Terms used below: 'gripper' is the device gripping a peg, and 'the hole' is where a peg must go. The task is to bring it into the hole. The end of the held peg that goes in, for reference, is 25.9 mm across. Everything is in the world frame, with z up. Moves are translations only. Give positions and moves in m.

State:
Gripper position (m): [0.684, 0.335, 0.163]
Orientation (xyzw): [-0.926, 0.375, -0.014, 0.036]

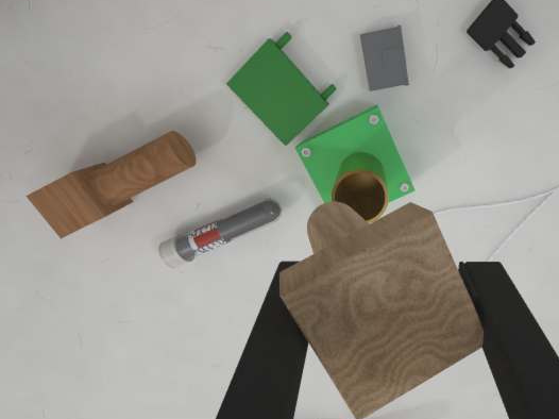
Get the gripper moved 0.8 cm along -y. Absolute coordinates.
[0.684, 0.327, 0.163]
